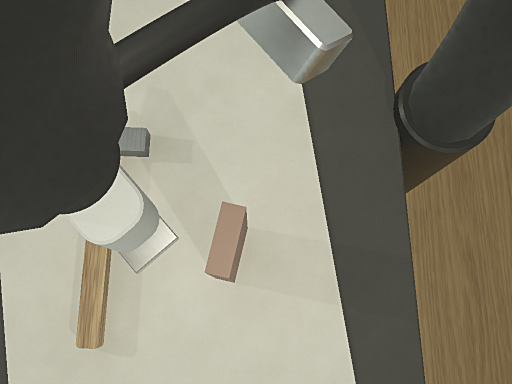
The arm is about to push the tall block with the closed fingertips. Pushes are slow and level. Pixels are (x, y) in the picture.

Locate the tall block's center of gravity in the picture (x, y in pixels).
[229, 247]
